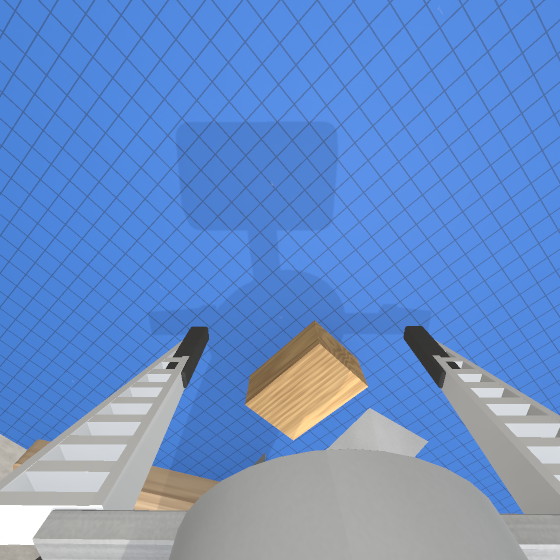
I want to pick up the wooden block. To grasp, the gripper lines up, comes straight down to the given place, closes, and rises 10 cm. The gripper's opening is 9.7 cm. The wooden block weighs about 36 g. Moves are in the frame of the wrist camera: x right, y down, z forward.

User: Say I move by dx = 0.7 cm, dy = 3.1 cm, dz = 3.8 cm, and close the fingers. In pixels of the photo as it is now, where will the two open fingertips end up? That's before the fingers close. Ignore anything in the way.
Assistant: [234, 370] and [387, 370]

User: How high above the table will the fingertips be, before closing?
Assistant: 0.5 cm

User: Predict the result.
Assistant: It's held firmly, and lifts cleanly.
